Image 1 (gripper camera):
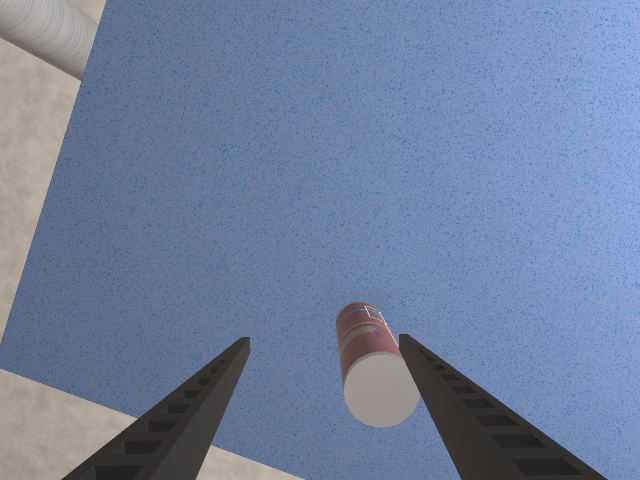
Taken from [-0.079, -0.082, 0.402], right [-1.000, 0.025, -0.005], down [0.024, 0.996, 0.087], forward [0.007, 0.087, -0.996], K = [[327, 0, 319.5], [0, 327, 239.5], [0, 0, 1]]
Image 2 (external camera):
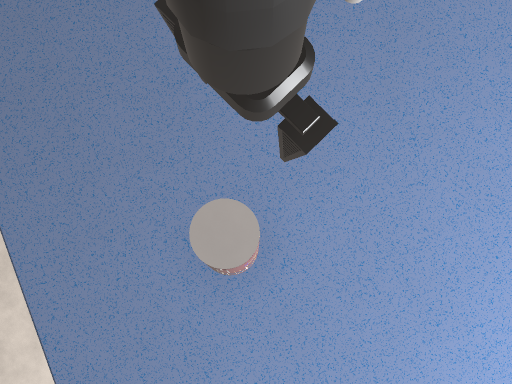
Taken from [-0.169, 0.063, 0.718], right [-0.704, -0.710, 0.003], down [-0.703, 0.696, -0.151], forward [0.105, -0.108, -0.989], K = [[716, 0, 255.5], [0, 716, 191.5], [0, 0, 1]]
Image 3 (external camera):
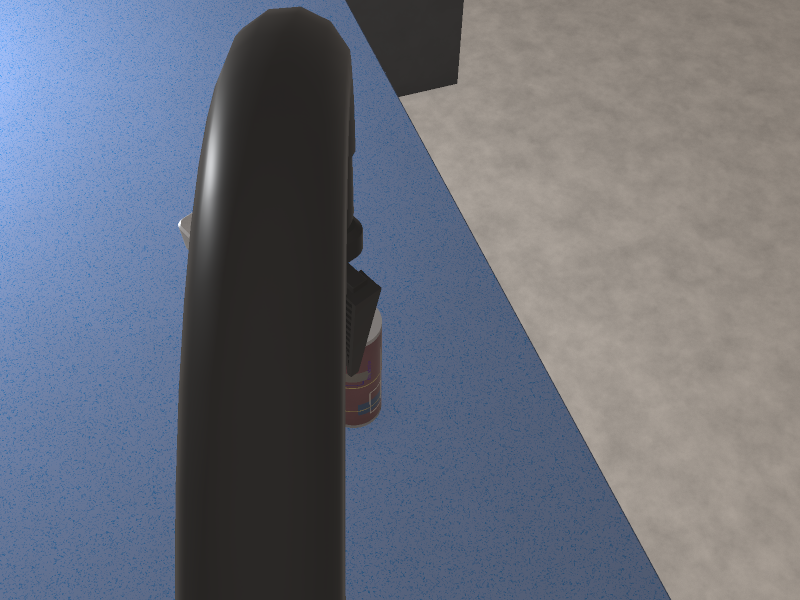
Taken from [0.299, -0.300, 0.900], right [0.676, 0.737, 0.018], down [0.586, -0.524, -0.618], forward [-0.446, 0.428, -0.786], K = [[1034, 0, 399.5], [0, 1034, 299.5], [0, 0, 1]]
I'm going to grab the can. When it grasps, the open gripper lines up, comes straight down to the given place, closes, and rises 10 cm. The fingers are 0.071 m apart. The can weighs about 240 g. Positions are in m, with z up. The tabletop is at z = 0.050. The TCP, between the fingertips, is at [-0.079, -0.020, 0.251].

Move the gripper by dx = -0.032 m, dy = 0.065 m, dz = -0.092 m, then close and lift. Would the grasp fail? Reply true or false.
false

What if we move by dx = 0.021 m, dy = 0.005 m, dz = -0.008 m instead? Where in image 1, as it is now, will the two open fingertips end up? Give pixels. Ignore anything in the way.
[211, 348] and [352, 346]

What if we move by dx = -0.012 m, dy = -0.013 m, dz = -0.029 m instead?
[281, 300] and [408, 298]

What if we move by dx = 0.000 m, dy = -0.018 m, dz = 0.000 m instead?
[248, 308] and [398, 306]

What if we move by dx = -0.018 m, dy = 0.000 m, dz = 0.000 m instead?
[287, 343] and [437, 341]

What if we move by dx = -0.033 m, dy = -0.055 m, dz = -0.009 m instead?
[315, 228] and [461, 225]

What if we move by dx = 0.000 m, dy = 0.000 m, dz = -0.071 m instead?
[272, 303] and [374, 301]

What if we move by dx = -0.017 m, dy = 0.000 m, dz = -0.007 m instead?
[286, 338] and [429, 335]

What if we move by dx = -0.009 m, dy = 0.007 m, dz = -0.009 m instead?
[271, 350] and [412, 347]
